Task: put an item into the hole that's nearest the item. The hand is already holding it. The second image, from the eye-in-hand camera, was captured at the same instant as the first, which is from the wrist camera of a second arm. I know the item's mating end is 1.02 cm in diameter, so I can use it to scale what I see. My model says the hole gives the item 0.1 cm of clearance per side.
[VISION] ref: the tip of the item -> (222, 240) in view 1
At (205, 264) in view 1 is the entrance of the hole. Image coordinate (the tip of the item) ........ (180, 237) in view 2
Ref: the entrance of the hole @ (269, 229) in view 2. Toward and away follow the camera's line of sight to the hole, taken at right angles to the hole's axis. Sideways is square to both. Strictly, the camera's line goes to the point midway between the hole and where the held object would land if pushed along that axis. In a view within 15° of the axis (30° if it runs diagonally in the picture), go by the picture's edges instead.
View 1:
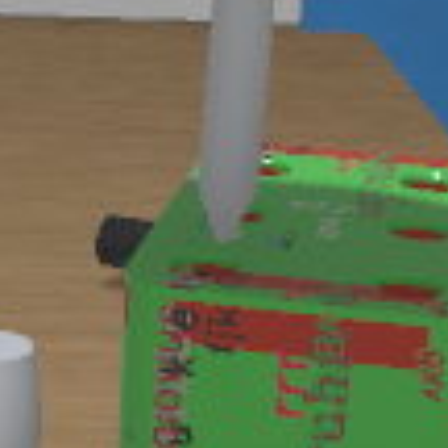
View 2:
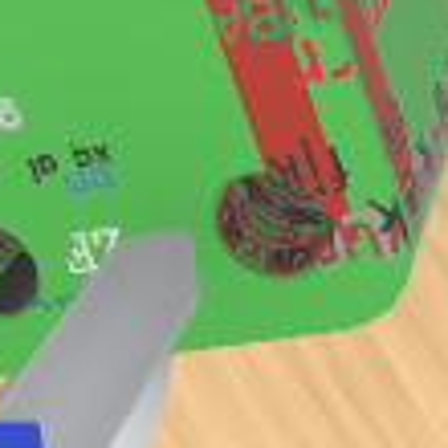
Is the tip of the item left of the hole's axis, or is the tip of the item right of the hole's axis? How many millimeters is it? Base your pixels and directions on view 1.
Right, 2.7 mm

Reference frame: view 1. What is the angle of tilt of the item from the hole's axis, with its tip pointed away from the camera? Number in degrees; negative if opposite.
-3

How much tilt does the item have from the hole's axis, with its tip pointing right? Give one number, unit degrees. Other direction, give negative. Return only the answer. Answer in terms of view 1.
-2

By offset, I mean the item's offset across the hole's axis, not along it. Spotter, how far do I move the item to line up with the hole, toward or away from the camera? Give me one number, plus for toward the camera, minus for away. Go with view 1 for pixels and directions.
+8.7 mm

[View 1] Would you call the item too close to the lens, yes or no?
No

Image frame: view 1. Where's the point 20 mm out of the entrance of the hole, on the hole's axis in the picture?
(211, 147)

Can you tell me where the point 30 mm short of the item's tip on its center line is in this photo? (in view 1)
(238, 66)

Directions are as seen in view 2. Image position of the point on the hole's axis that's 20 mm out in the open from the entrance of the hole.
(219, 335)

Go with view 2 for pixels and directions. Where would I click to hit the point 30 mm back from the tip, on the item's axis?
(72, 398)

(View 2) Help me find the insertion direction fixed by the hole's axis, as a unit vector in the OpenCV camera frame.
[0.34, -0.32, 0.88]

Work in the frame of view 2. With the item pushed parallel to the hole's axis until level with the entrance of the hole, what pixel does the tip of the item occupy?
(184, 230)

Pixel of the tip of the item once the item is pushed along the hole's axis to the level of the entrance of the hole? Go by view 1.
(222, 250)
